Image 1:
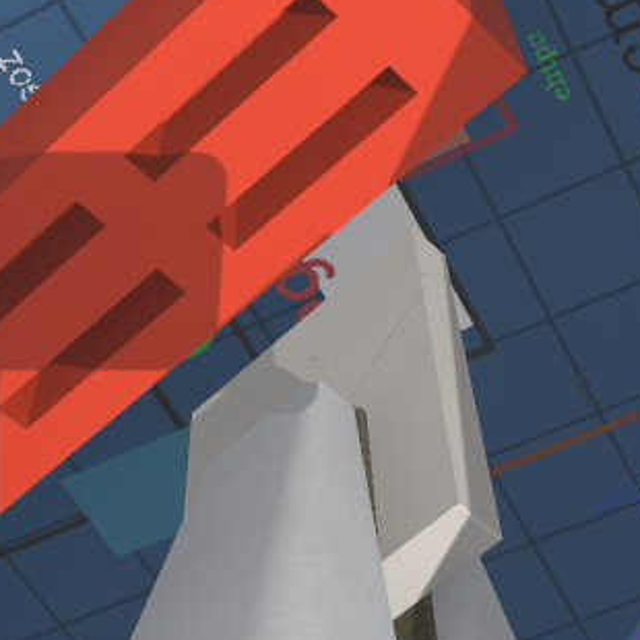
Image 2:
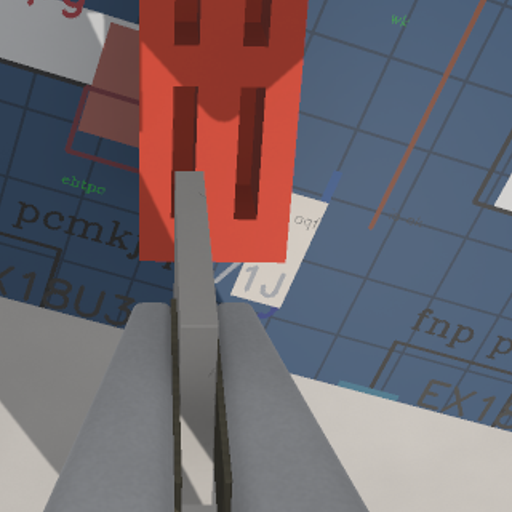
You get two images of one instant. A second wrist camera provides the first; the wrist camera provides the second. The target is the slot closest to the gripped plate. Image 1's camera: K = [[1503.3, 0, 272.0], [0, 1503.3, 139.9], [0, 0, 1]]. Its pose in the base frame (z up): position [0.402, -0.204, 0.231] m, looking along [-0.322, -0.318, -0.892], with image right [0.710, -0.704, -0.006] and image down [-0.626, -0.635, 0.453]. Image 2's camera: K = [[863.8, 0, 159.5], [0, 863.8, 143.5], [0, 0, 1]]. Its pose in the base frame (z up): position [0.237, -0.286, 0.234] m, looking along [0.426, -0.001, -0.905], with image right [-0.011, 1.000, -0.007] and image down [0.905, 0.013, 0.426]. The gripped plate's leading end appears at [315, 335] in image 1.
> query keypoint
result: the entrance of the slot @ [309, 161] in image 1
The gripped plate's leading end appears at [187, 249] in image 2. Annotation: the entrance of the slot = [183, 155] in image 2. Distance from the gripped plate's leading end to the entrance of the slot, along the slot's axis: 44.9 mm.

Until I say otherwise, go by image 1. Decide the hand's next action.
It's lined up and straight, so slide it straight in.
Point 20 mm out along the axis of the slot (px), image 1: [311, 230]
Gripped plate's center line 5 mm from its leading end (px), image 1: [316, 359]
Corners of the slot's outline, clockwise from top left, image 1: [205, 226], [389, 65], [418, 93], [234, 251]
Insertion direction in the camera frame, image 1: [0.01, -0.45, 0.89]
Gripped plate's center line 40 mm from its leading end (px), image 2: [194, 381]
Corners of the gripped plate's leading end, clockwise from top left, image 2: [174, 170], [203, 170], [199, 321], [173, 321]
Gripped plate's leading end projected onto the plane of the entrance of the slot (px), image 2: [183, 154]
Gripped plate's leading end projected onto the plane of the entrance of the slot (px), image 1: [309, 161]
